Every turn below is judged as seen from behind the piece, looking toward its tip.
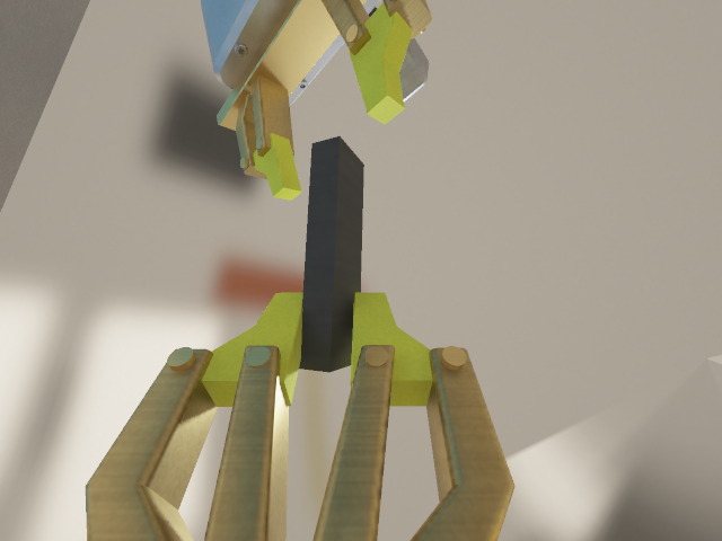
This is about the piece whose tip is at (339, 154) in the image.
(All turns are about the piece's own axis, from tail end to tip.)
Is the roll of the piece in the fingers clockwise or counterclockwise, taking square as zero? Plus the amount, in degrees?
Counterclockwise, 24.2°

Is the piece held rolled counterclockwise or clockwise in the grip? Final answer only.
Counterclockwise
